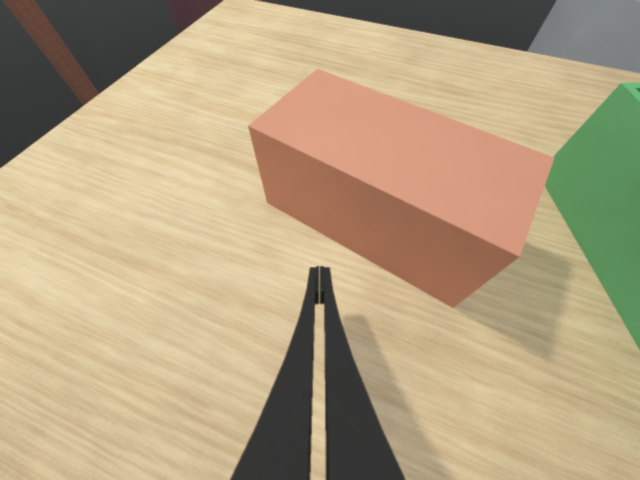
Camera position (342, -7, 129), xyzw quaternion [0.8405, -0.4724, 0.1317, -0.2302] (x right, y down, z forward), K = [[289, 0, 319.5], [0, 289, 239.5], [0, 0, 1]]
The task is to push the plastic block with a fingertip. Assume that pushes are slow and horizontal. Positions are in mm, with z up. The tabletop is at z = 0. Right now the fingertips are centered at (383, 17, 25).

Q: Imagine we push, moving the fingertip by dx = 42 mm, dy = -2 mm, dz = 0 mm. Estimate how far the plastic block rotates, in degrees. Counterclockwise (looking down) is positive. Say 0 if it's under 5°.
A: 0

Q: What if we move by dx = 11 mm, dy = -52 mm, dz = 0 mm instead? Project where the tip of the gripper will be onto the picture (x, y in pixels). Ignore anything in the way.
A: (457, 316)

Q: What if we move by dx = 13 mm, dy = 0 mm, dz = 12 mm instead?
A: (337, 233)

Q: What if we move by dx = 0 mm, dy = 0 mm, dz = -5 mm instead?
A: (319, 277)
